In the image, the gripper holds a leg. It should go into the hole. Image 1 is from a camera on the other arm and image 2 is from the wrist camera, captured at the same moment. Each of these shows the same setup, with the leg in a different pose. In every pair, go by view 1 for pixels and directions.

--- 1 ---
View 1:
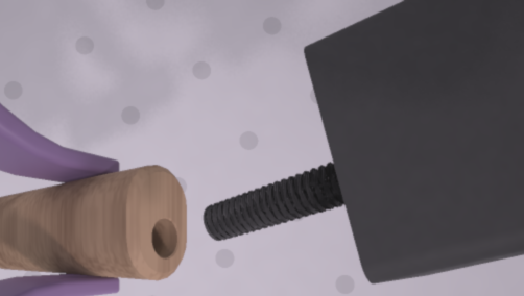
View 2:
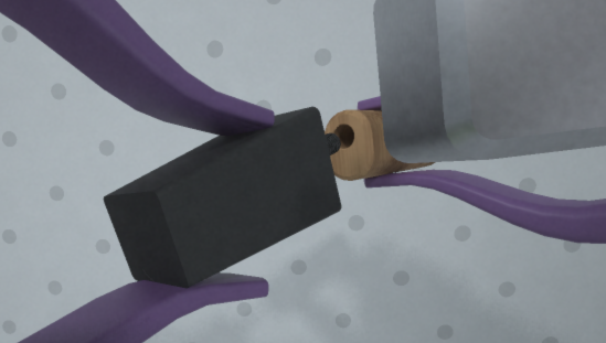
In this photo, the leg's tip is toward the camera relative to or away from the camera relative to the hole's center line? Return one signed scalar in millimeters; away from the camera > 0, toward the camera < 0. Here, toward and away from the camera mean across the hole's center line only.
-3.3
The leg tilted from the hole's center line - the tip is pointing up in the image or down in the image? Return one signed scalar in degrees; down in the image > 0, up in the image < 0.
13
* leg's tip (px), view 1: [213, 223]

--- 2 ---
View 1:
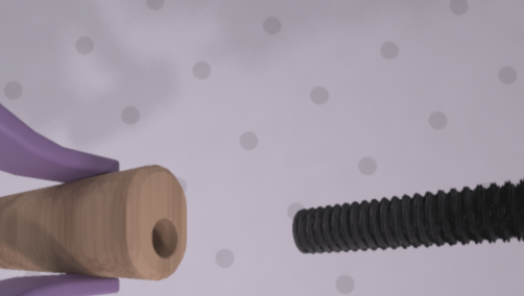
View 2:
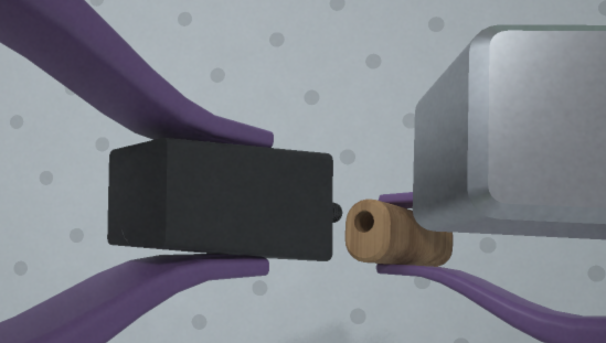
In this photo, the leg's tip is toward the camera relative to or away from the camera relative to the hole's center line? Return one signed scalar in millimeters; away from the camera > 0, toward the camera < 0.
-4.8
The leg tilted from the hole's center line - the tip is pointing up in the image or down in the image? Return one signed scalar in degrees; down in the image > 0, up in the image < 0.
4
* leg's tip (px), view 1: [302, 231]

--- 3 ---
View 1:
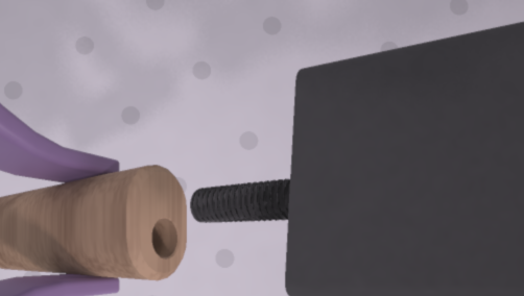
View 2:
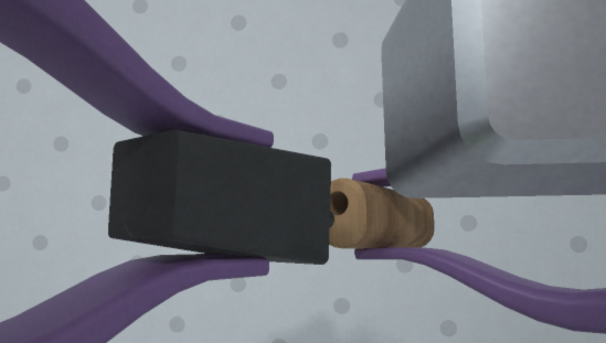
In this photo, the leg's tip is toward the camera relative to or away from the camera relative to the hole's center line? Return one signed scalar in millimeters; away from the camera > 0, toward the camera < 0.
-0.3
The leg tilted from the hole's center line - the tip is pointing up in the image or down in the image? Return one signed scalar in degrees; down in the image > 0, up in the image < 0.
-1
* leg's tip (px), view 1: [200, 205]

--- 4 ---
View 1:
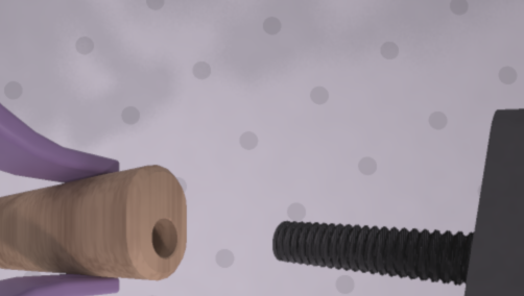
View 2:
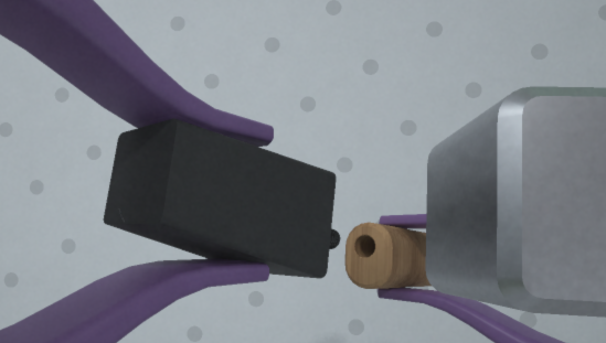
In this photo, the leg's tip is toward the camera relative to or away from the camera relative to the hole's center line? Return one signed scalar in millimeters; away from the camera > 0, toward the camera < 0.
-1.2
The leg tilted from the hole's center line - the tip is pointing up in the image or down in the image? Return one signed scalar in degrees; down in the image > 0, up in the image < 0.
-7
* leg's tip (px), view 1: [282, 241]

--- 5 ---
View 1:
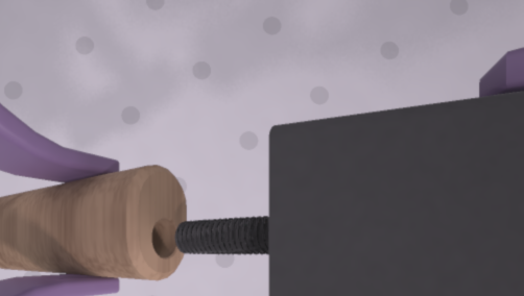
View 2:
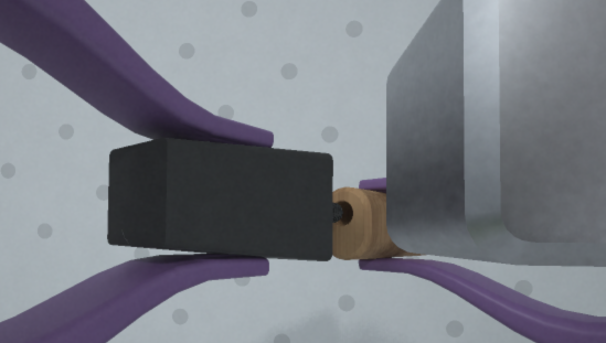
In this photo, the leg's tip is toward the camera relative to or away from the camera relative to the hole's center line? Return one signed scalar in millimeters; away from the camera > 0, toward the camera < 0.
0.0
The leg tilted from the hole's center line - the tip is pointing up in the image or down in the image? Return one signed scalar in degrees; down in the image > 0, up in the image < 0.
0
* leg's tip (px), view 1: [184, 237]
